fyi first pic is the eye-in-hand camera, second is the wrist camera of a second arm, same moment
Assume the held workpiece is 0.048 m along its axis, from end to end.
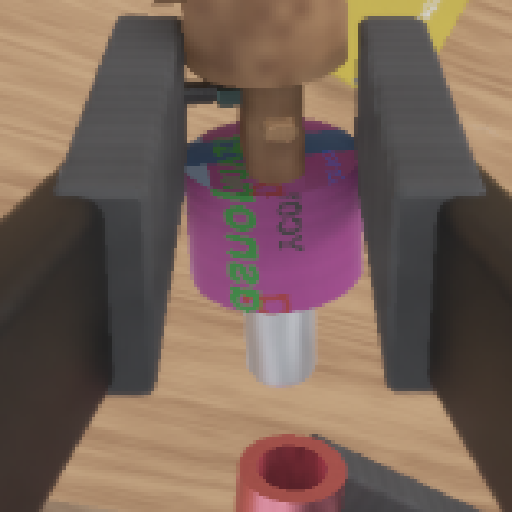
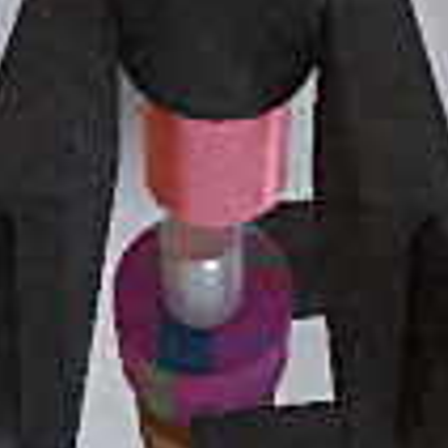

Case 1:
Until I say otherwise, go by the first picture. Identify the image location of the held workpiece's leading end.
[282, 369]

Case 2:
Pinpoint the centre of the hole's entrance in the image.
[292, 467]

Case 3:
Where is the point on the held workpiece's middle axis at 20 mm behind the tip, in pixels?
[274, 201]

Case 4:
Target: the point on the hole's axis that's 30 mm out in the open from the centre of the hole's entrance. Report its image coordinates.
[317, 220]

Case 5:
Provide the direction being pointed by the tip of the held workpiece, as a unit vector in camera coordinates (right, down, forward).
[0.02, 0.90, 0.43]

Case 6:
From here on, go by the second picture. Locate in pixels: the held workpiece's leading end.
[201, 230]

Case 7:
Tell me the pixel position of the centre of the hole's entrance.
[215, 167]

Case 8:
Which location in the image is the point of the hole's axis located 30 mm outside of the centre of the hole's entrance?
[210, 354]

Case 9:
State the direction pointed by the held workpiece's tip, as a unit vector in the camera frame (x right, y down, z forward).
[0.02, -0.49, -0.87]

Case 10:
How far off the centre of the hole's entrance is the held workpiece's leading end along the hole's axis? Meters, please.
0.0119 m

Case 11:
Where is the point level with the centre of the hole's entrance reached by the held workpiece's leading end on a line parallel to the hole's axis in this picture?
[202, 147]

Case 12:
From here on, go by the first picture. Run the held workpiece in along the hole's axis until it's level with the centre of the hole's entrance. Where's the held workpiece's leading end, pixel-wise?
[273, 461]

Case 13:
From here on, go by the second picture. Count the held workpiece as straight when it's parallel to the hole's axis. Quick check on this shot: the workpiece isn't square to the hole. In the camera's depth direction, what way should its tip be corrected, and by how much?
Away from the camera, 7°

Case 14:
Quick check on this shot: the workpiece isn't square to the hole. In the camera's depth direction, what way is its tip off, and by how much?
Toward the camera, 7°

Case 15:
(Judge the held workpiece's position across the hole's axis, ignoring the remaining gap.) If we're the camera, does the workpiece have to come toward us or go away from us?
toward us

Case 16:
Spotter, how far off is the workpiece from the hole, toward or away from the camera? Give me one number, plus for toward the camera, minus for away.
-1.9 mm

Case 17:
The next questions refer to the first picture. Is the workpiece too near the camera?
No
